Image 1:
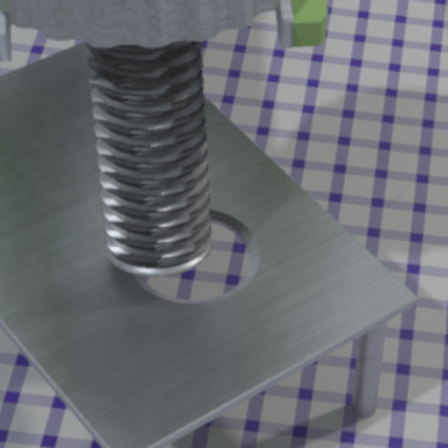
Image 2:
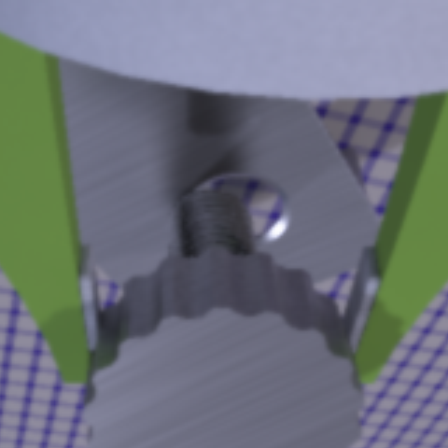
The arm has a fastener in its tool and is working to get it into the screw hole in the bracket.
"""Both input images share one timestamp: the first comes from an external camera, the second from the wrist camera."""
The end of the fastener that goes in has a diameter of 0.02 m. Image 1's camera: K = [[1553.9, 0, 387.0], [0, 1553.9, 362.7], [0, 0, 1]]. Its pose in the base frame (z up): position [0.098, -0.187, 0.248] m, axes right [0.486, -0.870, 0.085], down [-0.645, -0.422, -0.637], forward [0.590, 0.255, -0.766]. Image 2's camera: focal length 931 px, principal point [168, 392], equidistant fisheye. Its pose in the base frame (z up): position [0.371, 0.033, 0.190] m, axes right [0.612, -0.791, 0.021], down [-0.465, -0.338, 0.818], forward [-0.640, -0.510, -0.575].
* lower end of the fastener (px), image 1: [159, 250]
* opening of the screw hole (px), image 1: [193, 254]
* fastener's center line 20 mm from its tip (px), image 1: [152, 153]
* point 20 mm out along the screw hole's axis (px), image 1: [192, 176]
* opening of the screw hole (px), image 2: [237, 213]
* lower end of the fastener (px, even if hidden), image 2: [210, 224]
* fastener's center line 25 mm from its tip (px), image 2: [214, 283]
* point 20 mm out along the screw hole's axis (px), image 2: [243, 277]
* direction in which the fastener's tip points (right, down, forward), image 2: [0.00, -0.64, 0.77]
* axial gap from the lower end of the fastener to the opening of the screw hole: 2.5 mm
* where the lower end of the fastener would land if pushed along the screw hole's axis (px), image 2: [209, 216]
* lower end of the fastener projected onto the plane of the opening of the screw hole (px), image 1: [159, 259]
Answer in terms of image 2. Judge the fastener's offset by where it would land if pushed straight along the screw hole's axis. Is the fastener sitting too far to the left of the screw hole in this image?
Yes
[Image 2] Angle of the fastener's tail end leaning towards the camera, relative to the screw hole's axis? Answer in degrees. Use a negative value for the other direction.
15.3
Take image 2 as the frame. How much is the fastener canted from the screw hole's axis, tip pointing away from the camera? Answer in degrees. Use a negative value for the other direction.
15.3
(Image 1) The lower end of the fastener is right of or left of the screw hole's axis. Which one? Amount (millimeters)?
6.3 mm left
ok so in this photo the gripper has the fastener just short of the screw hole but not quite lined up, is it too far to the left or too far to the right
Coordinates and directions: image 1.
too far to the left
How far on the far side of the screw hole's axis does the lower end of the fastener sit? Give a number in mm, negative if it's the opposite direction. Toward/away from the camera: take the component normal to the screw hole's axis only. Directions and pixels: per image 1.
-1.3
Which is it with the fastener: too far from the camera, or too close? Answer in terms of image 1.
Too close to the camera, 1.3 mm.
